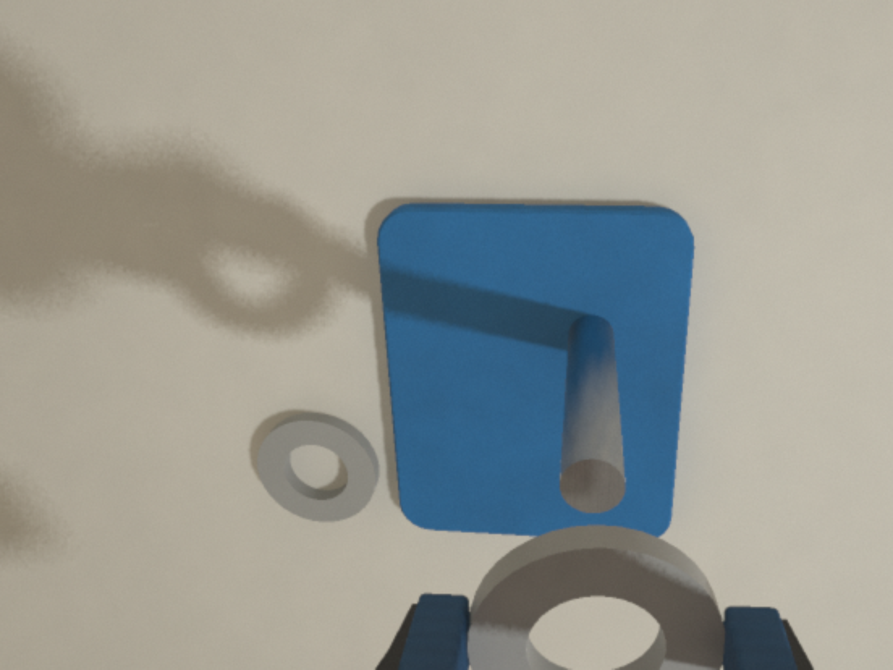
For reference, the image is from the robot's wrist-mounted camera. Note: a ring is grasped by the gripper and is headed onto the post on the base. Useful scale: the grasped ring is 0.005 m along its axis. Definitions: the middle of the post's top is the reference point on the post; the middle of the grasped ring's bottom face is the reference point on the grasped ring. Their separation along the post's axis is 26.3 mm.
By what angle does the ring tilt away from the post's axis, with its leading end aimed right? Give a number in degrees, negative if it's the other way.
-5
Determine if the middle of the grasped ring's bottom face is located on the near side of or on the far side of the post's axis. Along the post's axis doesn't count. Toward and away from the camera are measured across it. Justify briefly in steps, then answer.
Leading end at (592, 623), post at (592, 486)
Gap along the axis ≈ 26.3 mm
Pushed straight on, it lands at (592, 503)
Its miss has a component of 16.9 px to the far side
Scale that way ≈ 4.66 px/mm
Offset = 16.9 / 4.66 = 3.6 mm
Final answer: far side
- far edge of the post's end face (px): (592, 513)
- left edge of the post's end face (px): (559, 485)
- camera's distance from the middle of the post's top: 13.2 cm
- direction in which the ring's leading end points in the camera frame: [0.02, -0.37, 0.93]
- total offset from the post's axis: 3.6 mm
